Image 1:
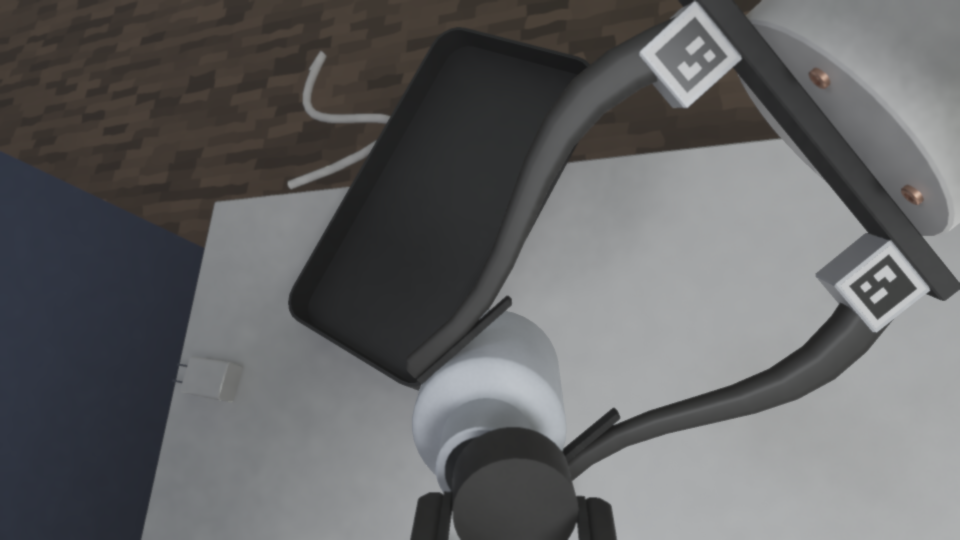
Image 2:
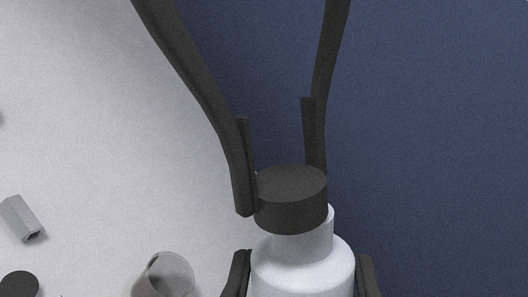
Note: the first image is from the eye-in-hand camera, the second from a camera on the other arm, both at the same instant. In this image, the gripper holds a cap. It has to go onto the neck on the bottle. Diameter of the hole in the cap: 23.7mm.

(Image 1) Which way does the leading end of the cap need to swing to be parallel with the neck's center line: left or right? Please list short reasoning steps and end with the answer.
Leading end at (510,477)
10 mm back along its center line: (514,504)
If it were straight, that would be at (510,503)
The difference has a component of 4.1 px right
At about 4.6 px/mm, that's 4.1 / 4.6 = 0.9 mm
Its back end leans asin(0.9 / 10) = 5° that way, so its leading end points left
Final answer: right
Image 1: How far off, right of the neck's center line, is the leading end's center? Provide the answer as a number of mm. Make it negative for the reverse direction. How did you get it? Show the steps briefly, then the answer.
Leading end at (510,477), neck at (484,472)
Gap along the axis ≈ 1.4 mm
Pushed straight on, it lands at (511,474)
Its miss has a component of 26.3 px right
Scale that way ≈ 4.28 px/mm
Offset = 26.3 / 4.28 = 6.1 mm
Final answer: 6.1
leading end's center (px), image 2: (290,212)
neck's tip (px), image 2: (302,209)
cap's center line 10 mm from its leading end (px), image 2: (288,188)
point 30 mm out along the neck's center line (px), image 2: (303,134)
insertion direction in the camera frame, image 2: [0.03, 0.92, 0.38]
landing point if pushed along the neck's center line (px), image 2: (290,215)
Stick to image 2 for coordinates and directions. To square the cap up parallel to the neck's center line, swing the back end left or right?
right
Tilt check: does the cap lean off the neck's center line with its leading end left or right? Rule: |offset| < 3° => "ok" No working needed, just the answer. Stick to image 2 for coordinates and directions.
right
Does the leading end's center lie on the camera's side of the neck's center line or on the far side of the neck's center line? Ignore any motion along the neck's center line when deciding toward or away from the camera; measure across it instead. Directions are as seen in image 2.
camera's side
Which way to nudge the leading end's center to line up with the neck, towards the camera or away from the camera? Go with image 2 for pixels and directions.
away
